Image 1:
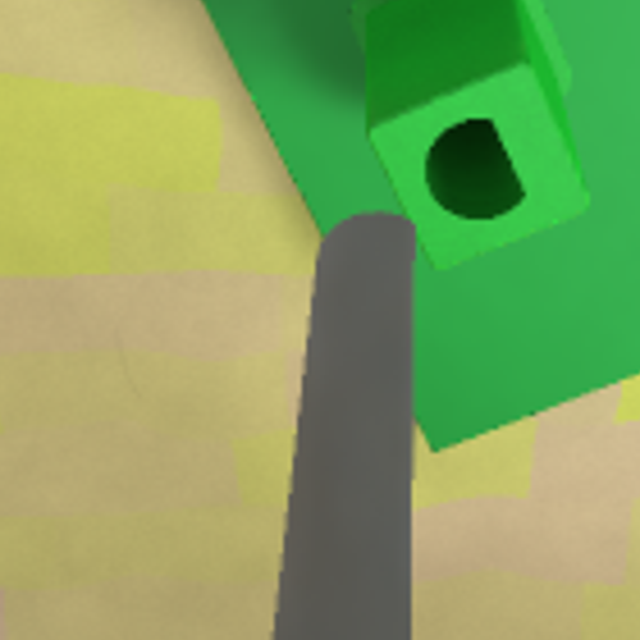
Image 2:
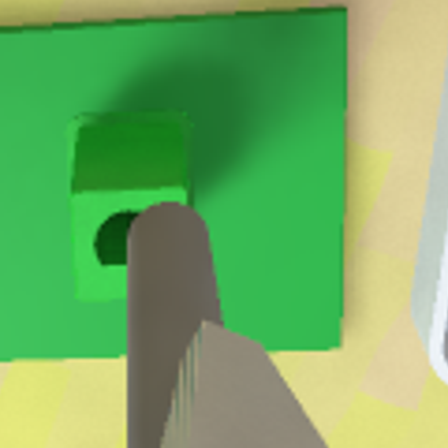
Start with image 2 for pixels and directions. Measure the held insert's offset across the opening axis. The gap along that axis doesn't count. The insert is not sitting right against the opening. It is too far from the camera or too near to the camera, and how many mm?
Too near to the camera, by 10 mm.

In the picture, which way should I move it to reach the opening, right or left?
left

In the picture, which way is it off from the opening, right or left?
right

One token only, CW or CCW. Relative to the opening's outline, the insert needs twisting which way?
CCW

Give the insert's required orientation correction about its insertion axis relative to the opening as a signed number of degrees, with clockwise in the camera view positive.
-27°

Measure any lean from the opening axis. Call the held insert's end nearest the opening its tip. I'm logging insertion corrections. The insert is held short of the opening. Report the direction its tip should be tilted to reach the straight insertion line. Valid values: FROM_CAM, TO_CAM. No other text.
TO_CAM
